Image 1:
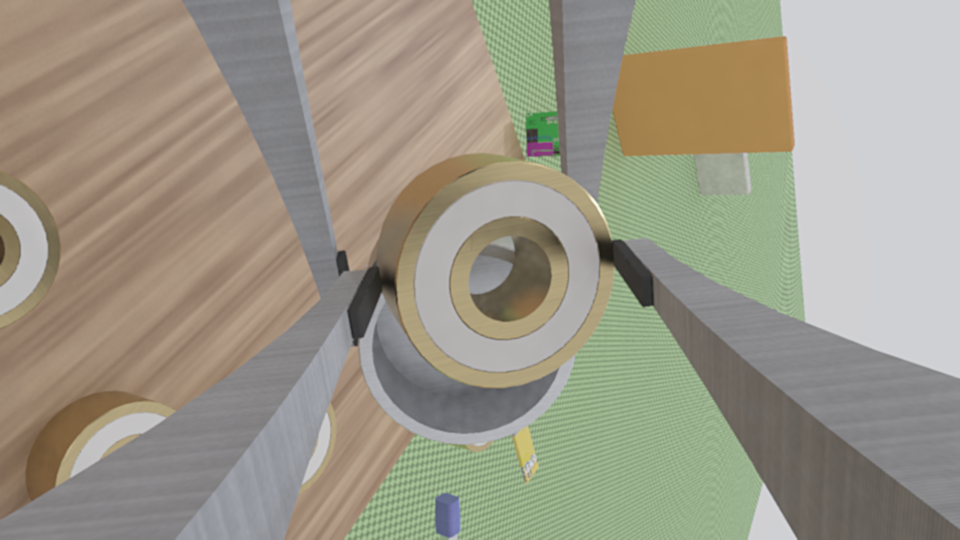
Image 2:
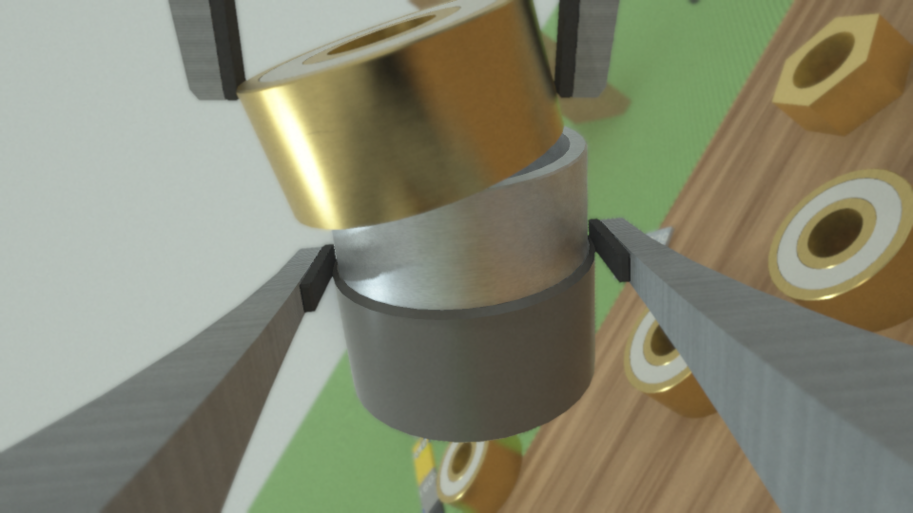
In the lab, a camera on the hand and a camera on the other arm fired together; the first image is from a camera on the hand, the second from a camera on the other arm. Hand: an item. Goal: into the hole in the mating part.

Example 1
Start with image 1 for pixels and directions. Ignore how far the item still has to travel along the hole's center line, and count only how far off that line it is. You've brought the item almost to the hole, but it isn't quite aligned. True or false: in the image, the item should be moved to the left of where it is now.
True
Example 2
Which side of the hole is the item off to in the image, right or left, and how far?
Right, 8 mm
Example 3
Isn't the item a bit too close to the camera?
Yes
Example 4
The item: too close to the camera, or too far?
Too close
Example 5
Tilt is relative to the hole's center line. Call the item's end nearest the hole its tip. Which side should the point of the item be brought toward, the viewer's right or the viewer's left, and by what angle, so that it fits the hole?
The viewer's right, 12.5°
